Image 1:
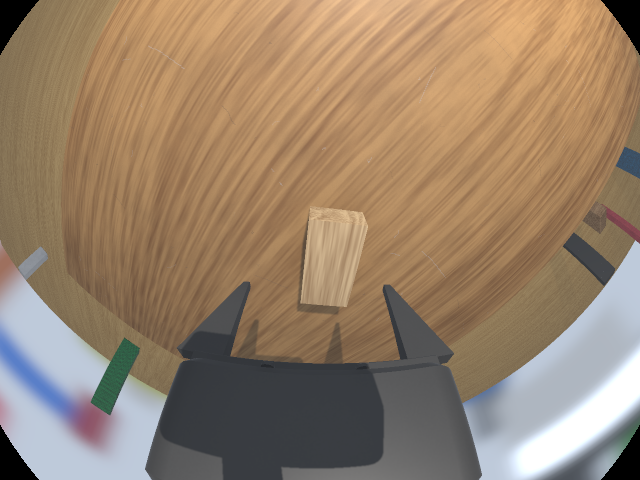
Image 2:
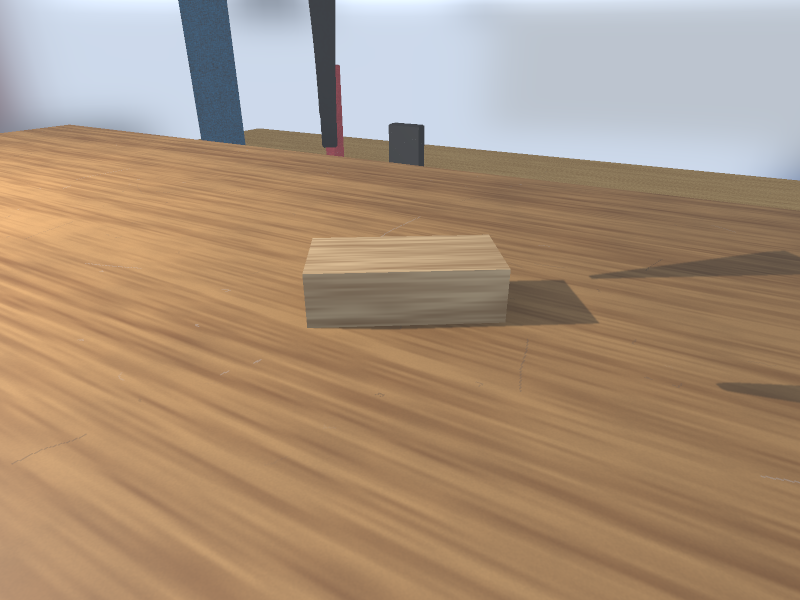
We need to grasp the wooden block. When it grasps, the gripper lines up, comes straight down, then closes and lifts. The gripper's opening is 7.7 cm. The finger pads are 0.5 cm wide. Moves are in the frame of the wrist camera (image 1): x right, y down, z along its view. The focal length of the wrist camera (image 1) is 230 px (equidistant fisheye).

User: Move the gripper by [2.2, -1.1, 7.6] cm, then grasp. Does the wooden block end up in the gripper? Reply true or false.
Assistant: true

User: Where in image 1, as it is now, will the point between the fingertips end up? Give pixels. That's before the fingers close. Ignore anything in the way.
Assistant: [343, 257]

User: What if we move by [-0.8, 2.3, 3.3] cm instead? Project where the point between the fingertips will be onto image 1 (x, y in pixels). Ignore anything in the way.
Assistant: [306, 308]

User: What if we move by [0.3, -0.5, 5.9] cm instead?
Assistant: [321, 266]
